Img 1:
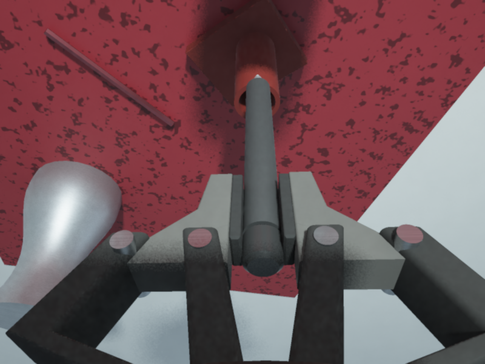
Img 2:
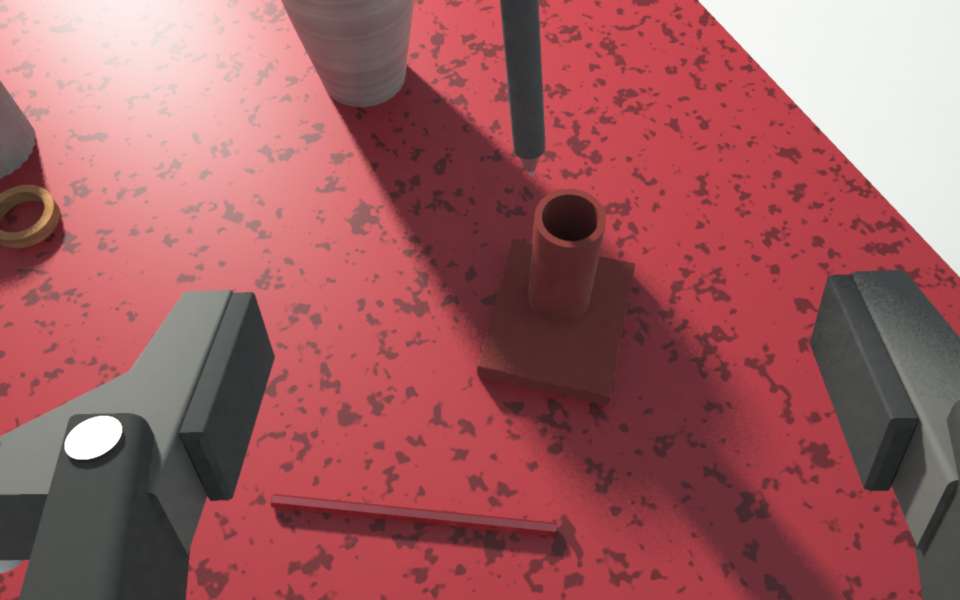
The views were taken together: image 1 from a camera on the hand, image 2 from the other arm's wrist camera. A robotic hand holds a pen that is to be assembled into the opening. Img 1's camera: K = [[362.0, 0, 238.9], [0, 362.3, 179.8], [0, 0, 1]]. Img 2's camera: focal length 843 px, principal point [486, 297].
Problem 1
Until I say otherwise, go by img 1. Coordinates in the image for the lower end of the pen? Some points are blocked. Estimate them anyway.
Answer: [257, 75]
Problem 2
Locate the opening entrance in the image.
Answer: [257, 102]
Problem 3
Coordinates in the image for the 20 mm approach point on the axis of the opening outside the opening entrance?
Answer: [257, 134]
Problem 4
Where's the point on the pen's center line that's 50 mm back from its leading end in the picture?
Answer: [259, 154]
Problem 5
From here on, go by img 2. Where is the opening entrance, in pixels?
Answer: [570, 217]
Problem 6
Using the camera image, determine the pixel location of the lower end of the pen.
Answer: [531, 175]
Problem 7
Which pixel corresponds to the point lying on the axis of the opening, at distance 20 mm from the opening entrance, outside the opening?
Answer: [576, 171]
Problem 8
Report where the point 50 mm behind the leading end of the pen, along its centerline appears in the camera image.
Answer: [520, 24]
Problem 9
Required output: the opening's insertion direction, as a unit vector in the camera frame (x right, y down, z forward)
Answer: [0.00, 0.49, 0.87]
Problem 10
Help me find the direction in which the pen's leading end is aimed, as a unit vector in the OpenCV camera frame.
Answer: [0.09, 0.57, 0.82]
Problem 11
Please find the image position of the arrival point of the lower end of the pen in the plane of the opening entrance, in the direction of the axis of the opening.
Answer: [530, 183]
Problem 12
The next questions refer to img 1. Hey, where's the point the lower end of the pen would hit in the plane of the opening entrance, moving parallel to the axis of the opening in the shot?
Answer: [257, 70]
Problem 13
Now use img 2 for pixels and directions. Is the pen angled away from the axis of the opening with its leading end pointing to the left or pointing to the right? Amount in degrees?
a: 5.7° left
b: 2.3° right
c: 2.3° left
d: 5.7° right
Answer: d
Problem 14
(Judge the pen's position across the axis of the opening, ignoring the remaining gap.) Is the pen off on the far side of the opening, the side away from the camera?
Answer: Yes
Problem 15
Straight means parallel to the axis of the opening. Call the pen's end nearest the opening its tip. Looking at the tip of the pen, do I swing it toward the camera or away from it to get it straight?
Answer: Away
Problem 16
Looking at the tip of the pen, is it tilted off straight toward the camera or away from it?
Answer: Toward
